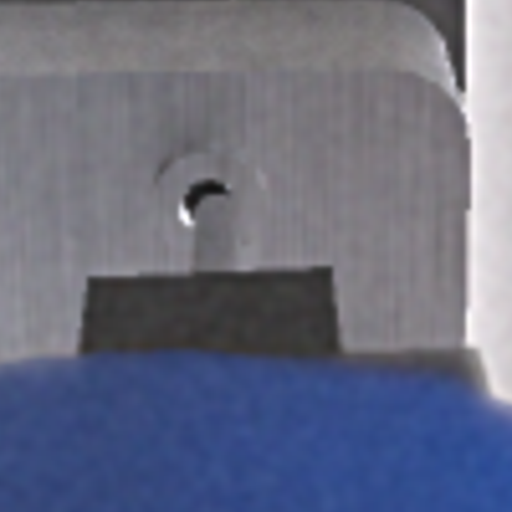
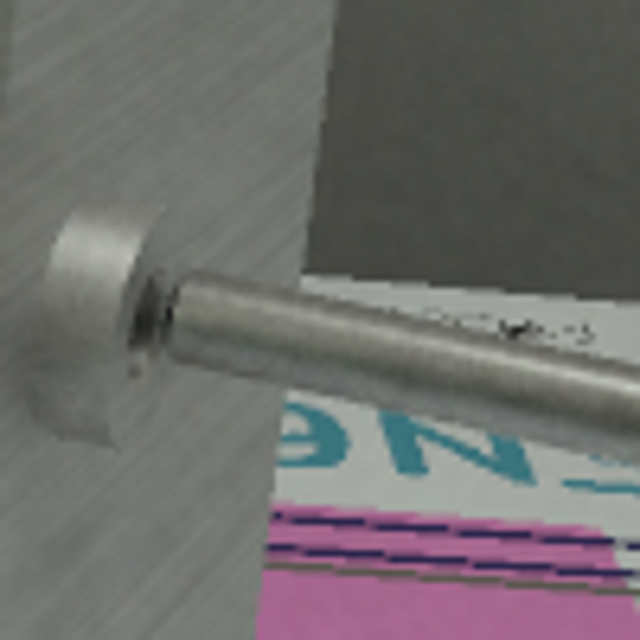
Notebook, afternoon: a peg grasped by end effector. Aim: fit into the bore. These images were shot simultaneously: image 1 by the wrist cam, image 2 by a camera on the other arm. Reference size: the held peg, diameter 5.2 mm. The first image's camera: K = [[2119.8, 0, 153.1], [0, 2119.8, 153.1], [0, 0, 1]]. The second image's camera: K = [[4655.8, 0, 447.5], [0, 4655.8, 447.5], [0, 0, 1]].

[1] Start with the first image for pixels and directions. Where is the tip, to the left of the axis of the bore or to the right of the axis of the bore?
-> right

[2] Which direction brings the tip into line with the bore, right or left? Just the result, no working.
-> left

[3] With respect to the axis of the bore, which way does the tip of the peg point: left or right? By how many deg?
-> right, 1 degree

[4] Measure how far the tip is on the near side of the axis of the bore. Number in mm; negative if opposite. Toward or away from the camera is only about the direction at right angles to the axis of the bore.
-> 0
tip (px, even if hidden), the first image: x=218, y=212
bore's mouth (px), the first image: x=208, y=206
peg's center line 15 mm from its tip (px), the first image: x=214, y=266
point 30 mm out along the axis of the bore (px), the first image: x=203, y=315
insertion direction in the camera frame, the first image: [0.04, -0.35, 0.93]
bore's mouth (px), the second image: x=148, y=329
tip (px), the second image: x=176, y=313
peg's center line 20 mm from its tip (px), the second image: x=537, y=393
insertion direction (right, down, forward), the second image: [-0.96, -0.21, 0.20]
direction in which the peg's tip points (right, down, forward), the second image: [-0.96, -0.22, 0.18]
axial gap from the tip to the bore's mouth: 1 mm
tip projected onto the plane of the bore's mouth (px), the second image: x=152, y=308
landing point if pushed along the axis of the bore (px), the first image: x=218, y=208

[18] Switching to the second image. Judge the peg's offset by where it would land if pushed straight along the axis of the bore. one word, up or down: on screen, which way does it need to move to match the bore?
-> down

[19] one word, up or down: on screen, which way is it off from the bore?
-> up
